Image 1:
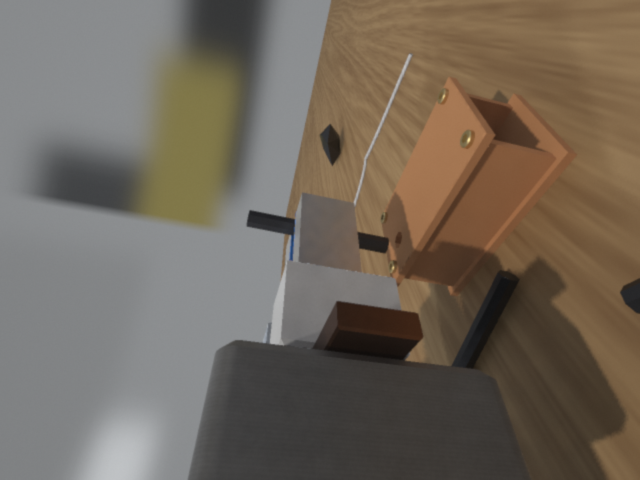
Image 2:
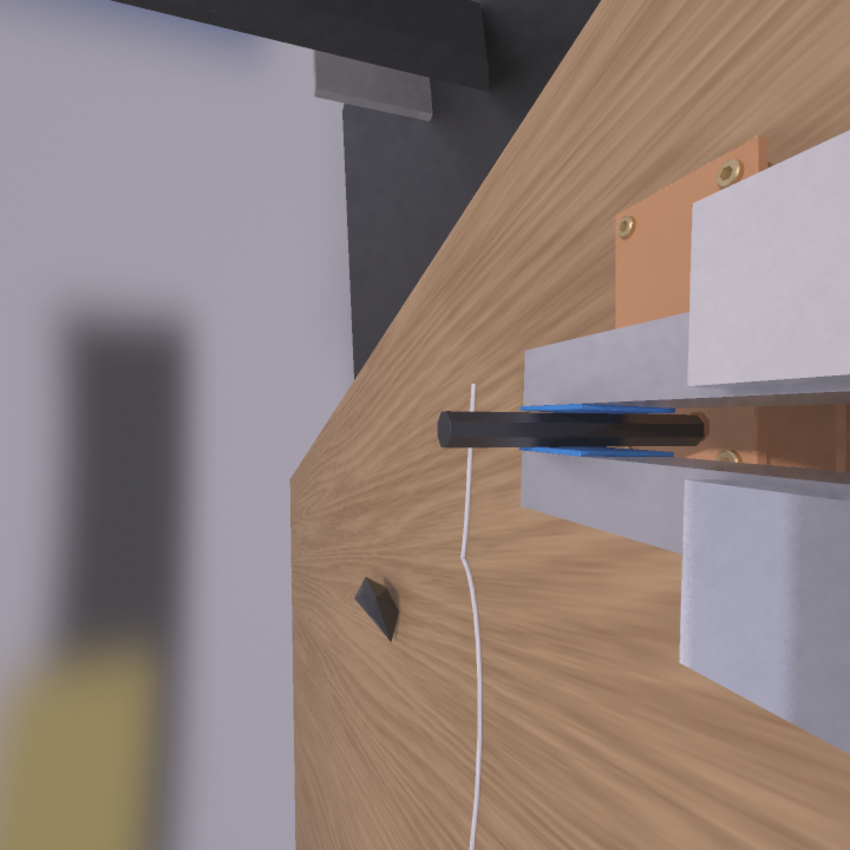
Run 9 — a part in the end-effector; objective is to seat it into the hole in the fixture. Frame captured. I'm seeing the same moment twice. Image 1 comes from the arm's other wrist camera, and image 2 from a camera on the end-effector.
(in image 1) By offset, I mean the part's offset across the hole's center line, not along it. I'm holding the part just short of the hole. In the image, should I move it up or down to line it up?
up
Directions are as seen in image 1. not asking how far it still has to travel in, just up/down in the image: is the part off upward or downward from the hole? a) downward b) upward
a
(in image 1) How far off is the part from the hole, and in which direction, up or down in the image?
3 mm down
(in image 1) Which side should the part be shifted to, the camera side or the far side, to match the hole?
The far side, 3 mm.
